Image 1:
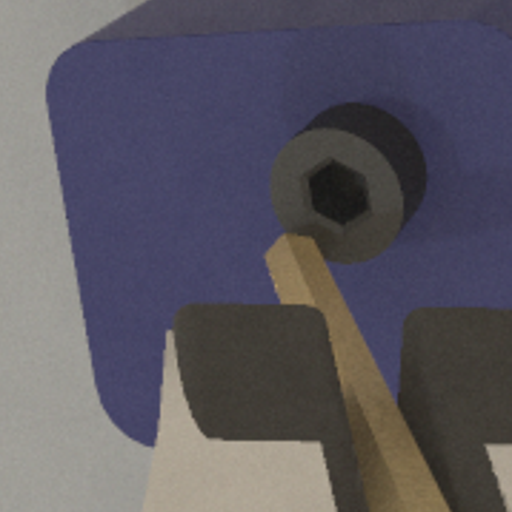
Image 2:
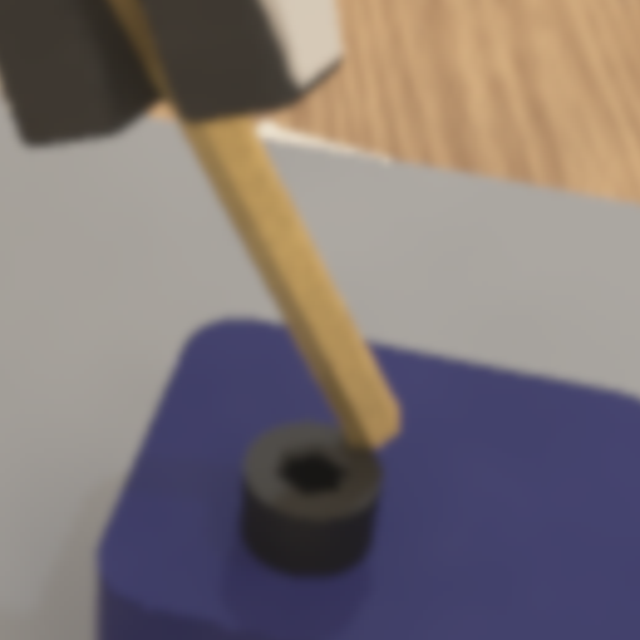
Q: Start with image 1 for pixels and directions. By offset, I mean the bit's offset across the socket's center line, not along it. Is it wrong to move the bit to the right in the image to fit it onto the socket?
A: No

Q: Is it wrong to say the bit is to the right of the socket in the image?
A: Yes

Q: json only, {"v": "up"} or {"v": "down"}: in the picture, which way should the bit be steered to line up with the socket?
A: {"v": "up"}

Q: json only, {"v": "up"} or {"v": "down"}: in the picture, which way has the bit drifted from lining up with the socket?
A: {"v": "down"}

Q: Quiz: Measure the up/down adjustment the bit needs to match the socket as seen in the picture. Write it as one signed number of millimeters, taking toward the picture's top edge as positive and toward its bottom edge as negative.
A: +4.8 mm

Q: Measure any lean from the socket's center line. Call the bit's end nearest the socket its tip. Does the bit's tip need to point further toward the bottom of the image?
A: No

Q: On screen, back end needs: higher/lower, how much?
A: Lower, 9°

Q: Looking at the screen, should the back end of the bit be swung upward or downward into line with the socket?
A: downward

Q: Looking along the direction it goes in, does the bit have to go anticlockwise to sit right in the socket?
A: No

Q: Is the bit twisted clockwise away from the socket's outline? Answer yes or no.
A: No

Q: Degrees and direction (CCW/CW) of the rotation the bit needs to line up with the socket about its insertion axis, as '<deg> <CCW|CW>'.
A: 10 CW

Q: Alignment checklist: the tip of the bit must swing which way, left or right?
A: right

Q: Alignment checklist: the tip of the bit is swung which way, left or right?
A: left
